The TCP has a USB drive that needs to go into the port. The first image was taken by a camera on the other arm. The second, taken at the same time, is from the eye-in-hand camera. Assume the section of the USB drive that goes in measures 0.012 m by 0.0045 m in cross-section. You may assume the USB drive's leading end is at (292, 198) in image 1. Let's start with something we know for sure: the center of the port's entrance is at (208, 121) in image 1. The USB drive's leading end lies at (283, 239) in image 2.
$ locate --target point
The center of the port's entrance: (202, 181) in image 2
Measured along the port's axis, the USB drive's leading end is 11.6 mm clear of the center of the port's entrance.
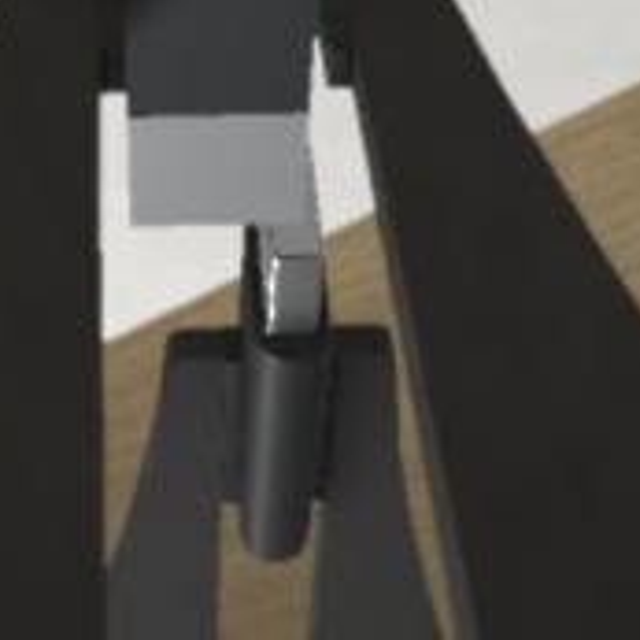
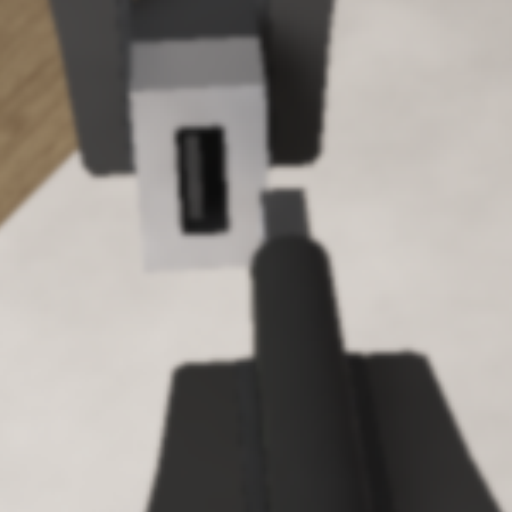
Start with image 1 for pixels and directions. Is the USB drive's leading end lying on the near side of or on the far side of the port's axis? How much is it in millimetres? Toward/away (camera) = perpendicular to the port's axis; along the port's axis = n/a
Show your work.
Image 1: tip at (292, 198), port at (208, 121)
Image 2: tip at (283, 239), port at (202, 181)
Let g be the gap along the axis, d the offset away from image 1's camera, and s the offset to the right in image 1
s ≈ 7.5 mm
In image 1 it looks 6.4 mm out along the axis: 0.65 g - 0.76 d + 0.03 s = 6.4
In image 2 it looks 6.1 mm out along the axis: 0.45 g + 0.89 d - 0.1 s = 6.1
Solving: g = 11.6 mm, d = 1.8 mm
Final answer: Far side, 1.8 mm
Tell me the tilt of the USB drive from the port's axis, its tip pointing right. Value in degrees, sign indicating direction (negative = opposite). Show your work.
Tip at (292, 198)
50 mm back along its center line: (270, 481)
If it were straight, that would be at (273, 502)
The difference has a component of 3.2 px left
At about 9.54 px/mm, that's 3.2 / 9.54 = 0.3 mm
Its rear end leans asin(0.3 / 50) = 0° that way
Final answer: 0
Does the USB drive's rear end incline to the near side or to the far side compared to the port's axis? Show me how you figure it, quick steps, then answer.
Tip at (292, 198)
50 mm back along its center line: (270, 481)
If it were straight, that would be at (273, 502)
The difference has a component of 20.1 px to the far side
At about 8.86 px/mm, that's 20.1 / 8.86 = 2.3 mm
Its rear end leans asin(2.3 / 50) = 3° that way, so its tip points to the near side
Final answer: Far side
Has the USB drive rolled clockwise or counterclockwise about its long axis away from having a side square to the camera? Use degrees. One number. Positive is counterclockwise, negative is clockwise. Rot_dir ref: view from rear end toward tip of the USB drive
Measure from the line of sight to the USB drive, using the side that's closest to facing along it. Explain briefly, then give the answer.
Across its tip, its midline runs from (267, 198) to (318, 197)
Square to the camera, that would run from (267, 195) to (318, 200)
So it's rolled about 9° clockwise
Final answer: -9
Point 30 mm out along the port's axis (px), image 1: (204, 334)
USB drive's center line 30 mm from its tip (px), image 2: (305, 428)
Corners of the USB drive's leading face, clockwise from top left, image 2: (258, 188), (304, 185), (306, 289), (261, 291)
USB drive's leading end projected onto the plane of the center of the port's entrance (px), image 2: (275, 186)
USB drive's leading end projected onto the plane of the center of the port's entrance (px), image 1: (298, 110)
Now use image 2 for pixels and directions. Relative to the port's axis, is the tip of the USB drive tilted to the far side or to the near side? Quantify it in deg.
Near side, 3°
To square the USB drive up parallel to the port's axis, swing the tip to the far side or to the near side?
Far side
